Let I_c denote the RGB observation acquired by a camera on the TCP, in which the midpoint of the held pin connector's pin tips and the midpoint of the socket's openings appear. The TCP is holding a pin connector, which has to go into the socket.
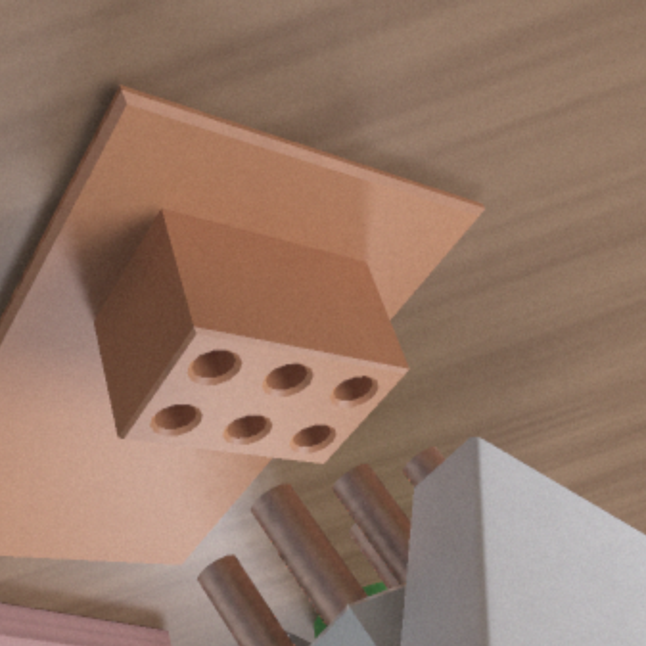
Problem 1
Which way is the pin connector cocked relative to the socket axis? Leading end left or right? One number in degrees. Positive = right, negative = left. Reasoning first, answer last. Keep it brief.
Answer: Leading end at [322, 511]
10 mm back along its center line: [401, 623]
If it were straight, that would be at [361, 634]
The difference has a component of 41.7 px right
At about 14.5 px/mm, that's 41.7 / 14.5 = 2.9 mm
Its tail end leans asin(2.9 / 10) = 17° that way, so its leading end points left
Answer: -17

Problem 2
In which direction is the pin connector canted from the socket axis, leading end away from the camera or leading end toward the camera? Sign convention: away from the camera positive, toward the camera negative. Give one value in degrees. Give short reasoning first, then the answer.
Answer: If it were straight, the pin connector would be seen about 61° from end-on
It's seen about 72° from end-on
Its tail end leans 72 - 61 = 11° away from the camera, so its leading end points toward the camera
Answer: -11

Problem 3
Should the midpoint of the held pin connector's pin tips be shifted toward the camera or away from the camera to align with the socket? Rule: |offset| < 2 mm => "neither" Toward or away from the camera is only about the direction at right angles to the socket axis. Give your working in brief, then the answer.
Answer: Leading end at [322, 511], socket at [267, 406]
Gap along the axis ≈ 22.8 mm
Pushed straight in, it lands at [250, 283]
Its miss has a component of 121.0 px toward the camera
Scale that way ≈ 6.79 px/mm
Offset = 121.0 / 6.79 = 17.8 mm
Answer: Away
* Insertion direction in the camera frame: [-0.27, -0.81, 0.52]
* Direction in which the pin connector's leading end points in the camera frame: [-0.55, -0.76, 0.34]
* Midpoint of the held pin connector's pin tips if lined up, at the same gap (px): [330, 612]
